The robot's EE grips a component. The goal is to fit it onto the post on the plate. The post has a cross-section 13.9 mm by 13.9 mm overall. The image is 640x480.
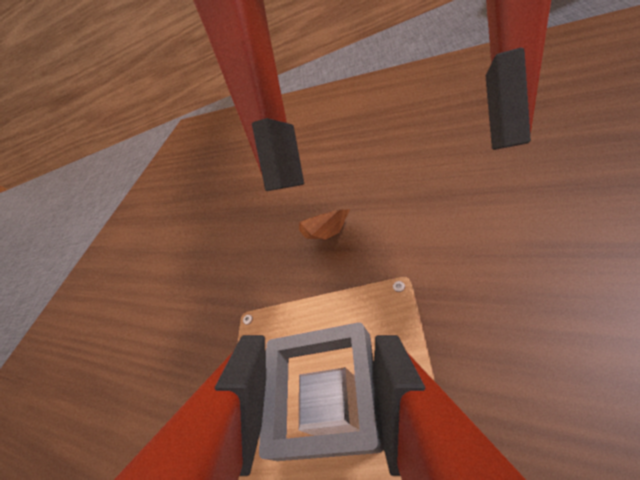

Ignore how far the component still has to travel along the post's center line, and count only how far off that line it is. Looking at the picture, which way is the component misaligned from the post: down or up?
Up
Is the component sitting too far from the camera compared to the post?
No
